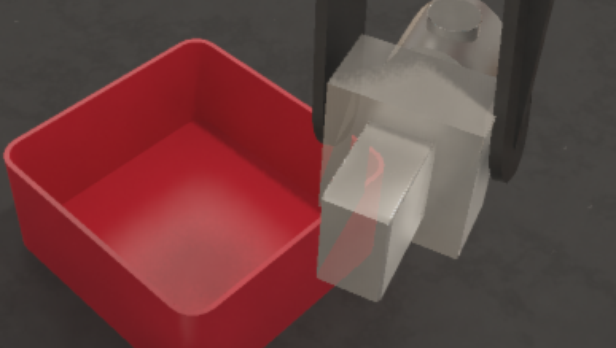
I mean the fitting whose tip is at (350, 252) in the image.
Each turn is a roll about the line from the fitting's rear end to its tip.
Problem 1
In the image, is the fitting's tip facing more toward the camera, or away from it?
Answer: Toward
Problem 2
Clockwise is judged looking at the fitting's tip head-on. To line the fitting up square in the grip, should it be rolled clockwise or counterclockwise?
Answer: Counterclockwise
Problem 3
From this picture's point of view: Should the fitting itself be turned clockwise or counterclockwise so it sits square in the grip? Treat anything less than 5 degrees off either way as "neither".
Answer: Counterclockwise
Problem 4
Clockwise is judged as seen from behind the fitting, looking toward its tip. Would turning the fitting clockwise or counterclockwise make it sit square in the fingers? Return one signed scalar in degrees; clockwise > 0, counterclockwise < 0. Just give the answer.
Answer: 11.1
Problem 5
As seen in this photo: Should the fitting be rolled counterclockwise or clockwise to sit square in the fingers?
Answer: Counterclockwise
